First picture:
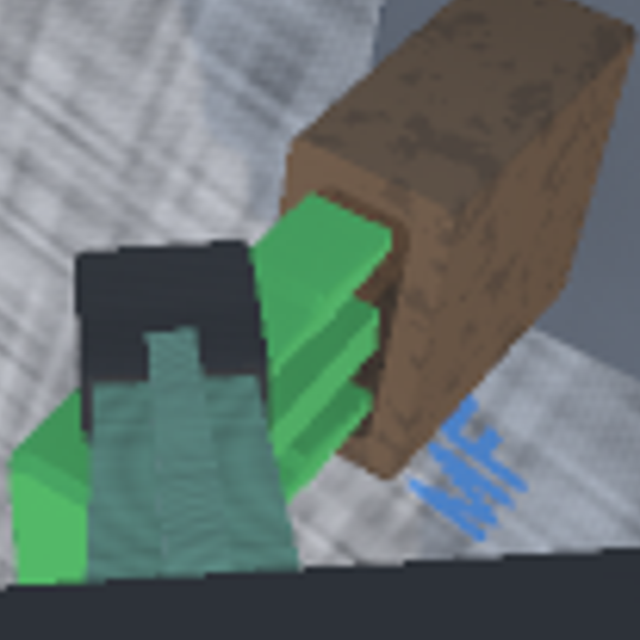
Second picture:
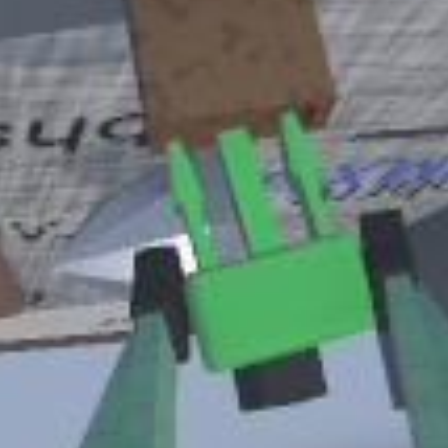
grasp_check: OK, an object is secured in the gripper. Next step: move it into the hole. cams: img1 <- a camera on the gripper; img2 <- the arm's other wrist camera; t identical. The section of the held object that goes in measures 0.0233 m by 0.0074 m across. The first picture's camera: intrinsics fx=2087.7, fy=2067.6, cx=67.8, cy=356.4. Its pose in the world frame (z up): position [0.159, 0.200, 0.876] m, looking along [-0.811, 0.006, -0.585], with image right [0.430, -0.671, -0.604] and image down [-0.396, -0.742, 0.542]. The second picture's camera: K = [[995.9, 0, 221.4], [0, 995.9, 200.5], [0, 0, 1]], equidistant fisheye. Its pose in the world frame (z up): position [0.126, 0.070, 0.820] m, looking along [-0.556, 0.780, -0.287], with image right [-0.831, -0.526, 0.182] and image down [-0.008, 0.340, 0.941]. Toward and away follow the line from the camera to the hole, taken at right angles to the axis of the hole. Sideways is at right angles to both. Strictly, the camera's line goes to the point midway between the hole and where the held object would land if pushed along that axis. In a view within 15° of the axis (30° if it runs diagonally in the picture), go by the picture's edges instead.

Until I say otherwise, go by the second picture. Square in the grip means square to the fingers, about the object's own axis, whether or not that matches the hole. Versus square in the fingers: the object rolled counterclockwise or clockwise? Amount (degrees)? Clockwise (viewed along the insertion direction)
Clockwise, 10°

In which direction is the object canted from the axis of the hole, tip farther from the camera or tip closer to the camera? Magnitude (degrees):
Closer, 1°

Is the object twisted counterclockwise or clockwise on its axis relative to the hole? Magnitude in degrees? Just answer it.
Counterclockwise, 1°

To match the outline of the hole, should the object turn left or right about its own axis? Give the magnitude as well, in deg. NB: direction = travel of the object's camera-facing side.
Right, 1°

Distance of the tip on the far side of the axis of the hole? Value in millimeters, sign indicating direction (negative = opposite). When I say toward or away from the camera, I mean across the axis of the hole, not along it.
-0.3

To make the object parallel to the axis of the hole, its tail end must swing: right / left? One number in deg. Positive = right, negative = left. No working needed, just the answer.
-5

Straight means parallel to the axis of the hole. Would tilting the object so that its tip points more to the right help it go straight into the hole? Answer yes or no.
yes

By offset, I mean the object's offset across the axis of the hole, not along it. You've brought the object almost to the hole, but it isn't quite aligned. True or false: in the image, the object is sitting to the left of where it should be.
True

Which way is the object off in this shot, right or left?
It's off to the left.
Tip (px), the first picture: [340, 306]
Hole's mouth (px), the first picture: [344, 318]
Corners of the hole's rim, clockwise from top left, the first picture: [318, 180], [413, 226], [367, 445], [282, 399]
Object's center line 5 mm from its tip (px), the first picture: [305, 343]
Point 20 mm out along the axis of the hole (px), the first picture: [202, 459]
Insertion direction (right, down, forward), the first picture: [0.60, -0.54, 0.58]
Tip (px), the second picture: [229, 135]
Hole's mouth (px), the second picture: [240, 127]
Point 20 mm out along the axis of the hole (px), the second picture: [265, 245]
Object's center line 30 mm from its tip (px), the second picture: [282, 313]
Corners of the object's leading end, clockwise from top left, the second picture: [165, 143], [293, 111], [289, 128], [166, 159]
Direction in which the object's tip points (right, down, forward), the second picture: [-0.27, -0.92, 0.27]
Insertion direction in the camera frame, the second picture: [-0.18, -0.94, 0.29]
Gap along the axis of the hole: 1.1 mm
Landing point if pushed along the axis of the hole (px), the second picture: [227, 129]
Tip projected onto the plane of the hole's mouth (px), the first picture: [347, 298]
